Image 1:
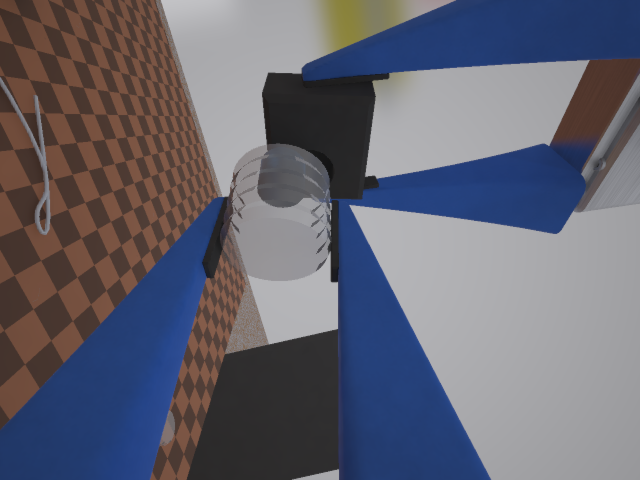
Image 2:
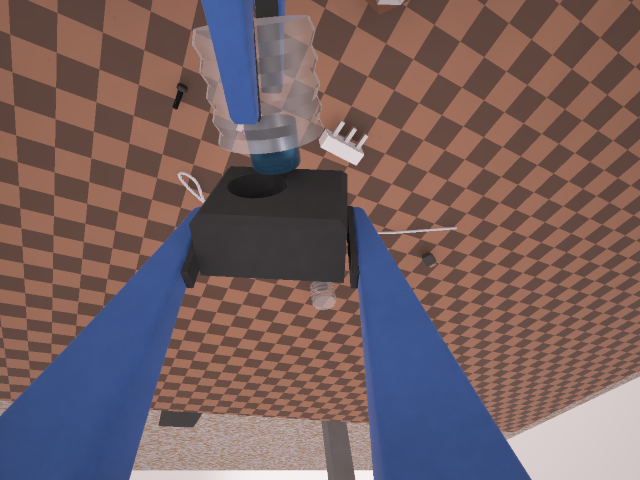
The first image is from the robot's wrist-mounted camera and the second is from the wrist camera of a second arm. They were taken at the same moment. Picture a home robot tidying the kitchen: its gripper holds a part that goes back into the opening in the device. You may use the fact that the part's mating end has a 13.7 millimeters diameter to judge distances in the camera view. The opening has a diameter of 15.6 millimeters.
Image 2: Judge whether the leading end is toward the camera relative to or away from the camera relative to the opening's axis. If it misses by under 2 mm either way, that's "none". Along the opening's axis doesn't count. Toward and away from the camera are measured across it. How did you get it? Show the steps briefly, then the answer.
Image 2: leading end at (277,164), opening at (257,184)
Image 1: leading end at (283,164), opening at (309,171)
Let g be the gap along the axis, d the offset away from image 2's camera, and s the offset to the right in image 2
s ≈ 5.7 mm
In image 2 it looks 5.0 mm out along the axis: 0.91 g + 0.42 d - 0.01 s = 5.0
In image 1 it looks -8.2 mm across the axis (right is positive): -0.97 d - 0.26 s = -8.2
Solving: g = 2.4 mm, d = 6.9 mm
=> away
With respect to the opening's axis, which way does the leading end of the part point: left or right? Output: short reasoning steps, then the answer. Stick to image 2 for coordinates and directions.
Leading end at (277,164)
30 mm back along its center line: (255,43)
If it were straight, that would be at (269,43)
The difference has a component of 14.0 px left
At about 4.34 px/mm, that's 14.0 / 4.34 = 3.2 mm
Its rear end leans asin(3.2 / 30) = 6° that way, so its leading end points right
=> right
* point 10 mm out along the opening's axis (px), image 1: (308,190)
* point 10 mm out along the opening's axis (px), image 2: (254,147)
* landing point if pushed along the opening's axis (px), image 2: (277,172)
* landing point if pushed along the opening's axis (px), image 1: (284,160)
